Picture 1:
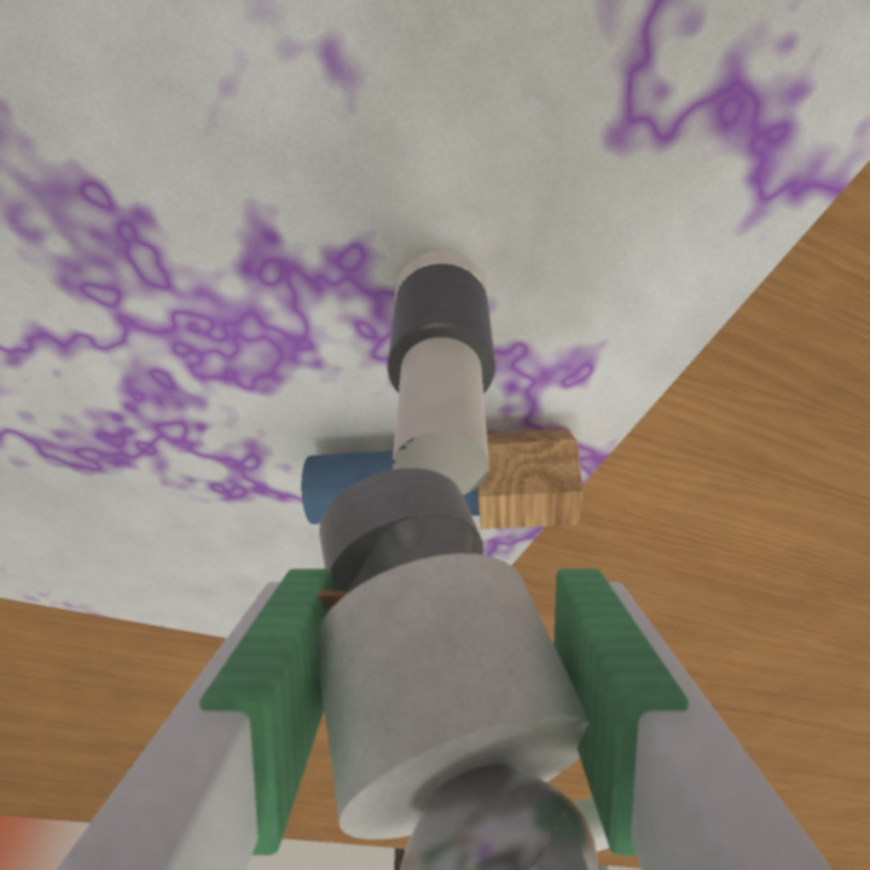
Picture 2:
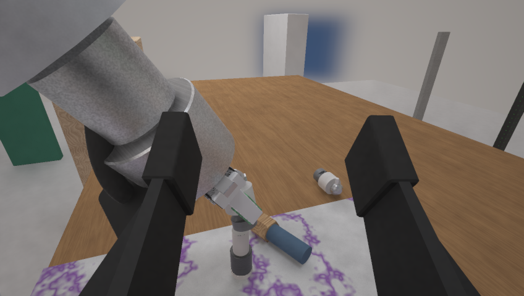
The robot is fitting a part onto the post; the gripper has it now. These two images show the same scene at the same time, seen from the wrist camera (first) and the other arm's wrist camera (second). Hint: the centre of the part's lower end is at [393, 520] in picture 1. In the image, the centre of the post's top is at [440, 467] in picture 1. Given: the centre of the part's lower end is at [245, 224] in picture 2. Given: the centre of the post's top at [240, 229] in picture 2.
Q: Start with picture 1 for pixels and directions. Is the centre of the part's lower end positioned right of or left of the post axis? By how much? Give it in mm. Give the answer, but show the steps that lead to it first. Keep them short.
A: Leading end at [393, 520], post at [440, 467]
Gap along the axis ≈ 12.3 mm
Pushed straight on, it lands at [397, 469]
Its miss has a component of 42.6 px left
Scale that way ≈ 5.34 px/mm
Offset = 42.6 / 5.34 = 8.0 mm
So: left, 8.0 mm
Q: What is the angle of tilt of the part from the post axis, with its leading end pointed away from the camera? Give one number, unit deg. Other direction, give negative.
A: +2
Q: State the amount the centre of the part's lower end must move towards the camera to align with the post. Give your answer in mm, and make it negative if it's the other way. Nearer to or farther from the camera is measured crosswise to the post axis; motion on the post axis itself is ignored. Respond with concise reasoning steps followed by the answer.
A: Picture 1: leading end at [393, 520], post at [440, 467]
Picture 2: leading end at [245, 224], post at [240, 229]
Let g be the gap along the axis, d the offset away from picture 1's camera, and s the offset to the right in picture 1
s ≈ -8.0 mm
In picture 1 it looks 9.3 mm out along the axis: 0.72 g + 0.69 d + 0.04 s = 9.3
In picture 2 it looks 5.1 mm across the axis (right is positive): 0.84 d - 0.54 s = 5.1
Solving: g = 12.5 mm, d = 0.9 mm
So: +0.9
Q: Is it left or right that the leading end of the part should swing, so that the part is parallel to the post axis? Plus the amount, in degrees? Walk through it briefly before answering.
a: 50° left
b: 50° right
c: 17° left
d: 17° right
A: Leading end at [393, 520]
30 mm back along its center line: [444, 688]
If it were straight, that would be at [378, 700]
The difference has a component of 64.5 px right
At about 7.51 px/mm, that's 64.5 / 7.51 = 8.6 mm
Its tail end leans asin(8.6 / 30) = 17° that way, so its leading end points left
So: d
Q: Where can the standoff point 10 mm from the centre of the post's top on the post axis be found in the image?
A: [440, 508]
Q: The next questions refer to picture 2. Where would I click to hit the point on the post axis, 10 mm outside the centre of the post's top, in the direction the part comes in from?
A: [240, 222]
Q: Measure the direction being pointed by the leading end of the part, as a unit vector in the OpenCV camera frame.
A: [0.20, 0.95, 0.26]
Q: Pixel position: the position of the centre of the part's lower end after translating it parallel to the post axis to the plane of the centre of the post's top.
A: [245, 233]
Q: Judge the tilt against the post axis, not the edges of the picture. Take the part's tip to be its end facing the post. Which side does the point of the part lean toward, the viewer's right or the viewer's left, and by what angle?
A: The viewer's right, 11°
